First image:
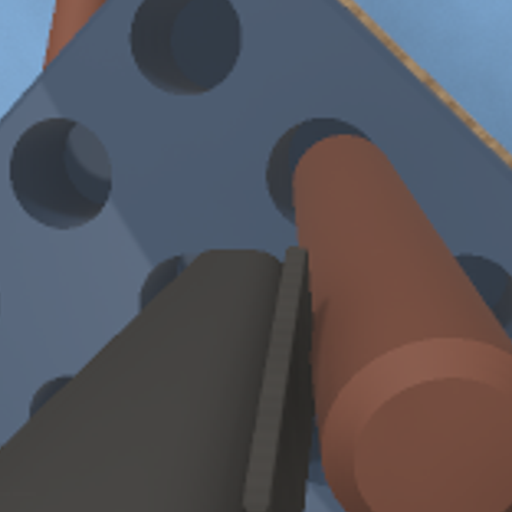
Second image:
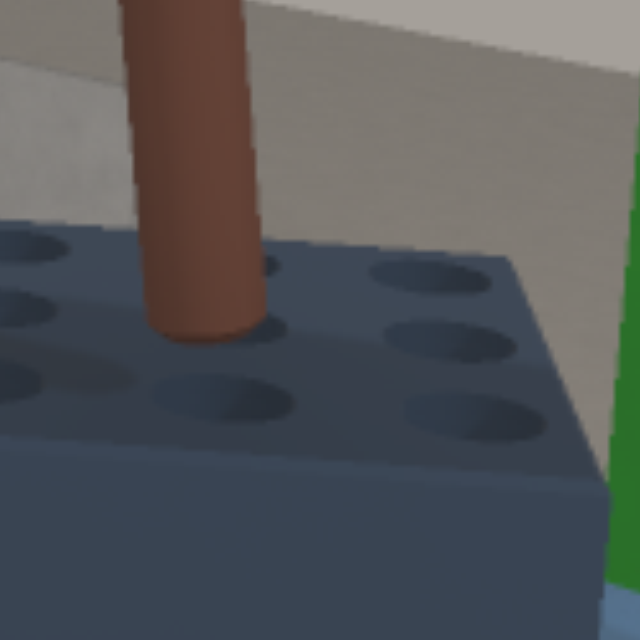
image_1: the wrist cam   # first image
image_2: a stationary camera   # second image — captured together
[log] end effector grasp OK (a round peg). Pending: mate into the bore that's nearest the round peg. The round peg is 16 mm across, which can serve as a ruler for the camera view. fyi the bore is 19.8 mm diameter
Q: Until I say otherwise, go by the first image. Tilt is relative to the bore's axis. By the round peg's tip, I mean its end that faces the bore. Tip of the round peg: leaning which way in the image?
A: Left
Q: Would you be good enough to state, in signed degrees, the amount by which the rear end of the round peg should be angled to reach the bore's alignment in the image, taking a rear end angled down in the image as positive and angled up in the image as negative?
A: -3.9°
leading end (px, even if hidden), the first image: (343, 183)
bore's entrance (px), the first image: (324, 176)
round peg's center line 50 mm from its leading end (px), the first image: (376, 274)
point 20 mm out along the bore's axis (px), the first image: (311, 192)
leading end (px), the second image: (207, 329)
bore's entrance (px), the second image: (222, 397)
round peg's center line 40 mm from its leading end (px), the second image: (183, 32)
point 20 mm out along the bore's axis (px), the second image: (233, 250)
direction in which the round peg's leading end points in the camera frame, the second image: [0.08, 0.99, 0.15]
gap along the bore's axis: 10.1 mm
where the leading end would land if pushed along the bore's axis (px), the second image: (202, 403)
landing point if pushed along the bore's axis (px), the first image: (347, 175)
